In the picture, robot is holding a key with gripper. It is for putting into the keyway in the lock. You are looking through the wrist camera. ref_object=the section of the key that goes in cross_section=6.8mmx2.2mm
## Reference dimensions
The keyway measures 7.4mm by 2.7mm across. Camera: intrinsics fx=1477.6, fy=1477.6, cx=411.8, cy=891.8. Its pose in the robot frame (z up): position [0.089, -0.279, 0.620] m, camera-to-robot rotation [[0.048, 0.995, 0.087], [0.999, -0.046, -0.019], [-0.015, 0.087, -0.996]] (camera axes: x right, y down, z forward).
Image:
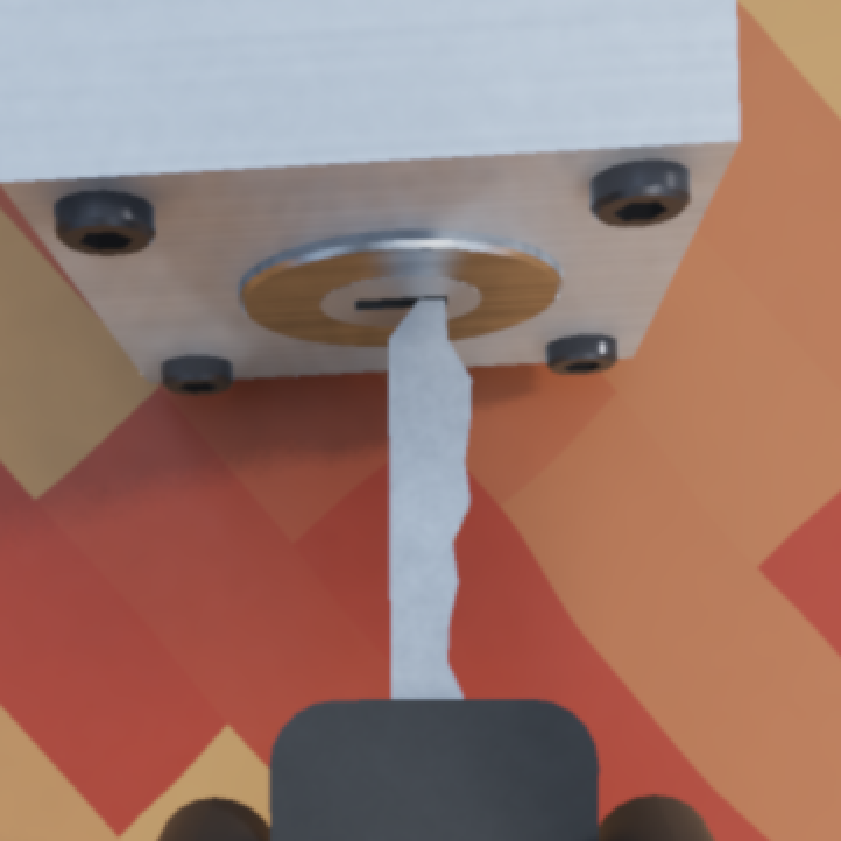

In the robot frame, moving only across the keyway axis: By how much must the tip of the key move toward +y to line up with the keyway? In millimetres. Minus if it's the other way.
-2.5

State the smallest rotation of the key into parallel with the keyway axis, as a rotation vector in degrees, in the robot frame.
[0, 0, 2]

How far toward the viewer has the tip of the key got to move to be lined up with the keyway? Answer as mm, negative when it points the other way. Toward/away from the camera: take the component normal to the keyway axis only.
0.2

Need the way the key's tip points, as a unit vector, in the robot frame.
[-1.00, 0.04, 0.00]

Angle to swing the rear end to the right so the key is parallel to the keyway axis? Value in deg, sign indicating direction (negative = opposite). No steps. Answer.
2

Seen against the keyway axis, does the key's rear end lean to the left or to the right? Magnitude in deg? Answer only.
2° left
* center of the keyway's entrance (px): (400, 302)
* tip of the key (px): (431, 304)
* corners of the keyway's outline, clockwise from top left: (353, 299), (447, 294), (446, 305), (355, 310)
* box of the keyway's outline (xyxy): [353, 294, 447, 310]
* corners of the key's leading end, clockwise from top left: (418, 299), (444, 299), (444, 308), (419, 308)
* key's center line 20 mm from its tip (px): (432, 558)
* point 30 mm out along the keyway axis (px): (418, 681)
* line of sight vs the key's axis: 73°
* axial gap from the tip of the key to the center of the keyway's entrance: 0.2 mm
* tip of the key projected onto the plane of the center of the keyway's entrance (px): (431, 301)
